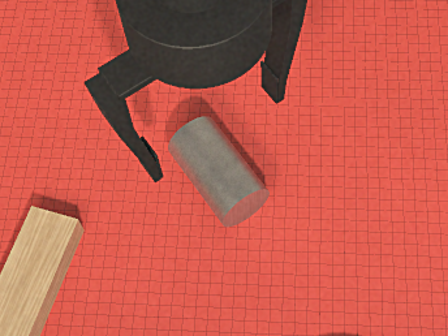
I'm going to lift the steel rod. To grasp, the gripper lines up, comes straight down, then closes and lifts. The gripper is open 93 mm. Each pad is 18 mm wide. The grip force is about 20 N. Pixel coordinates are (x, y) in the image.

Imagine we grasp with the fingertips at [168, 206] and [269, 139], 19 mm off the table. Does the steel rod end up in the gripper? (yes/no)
yes
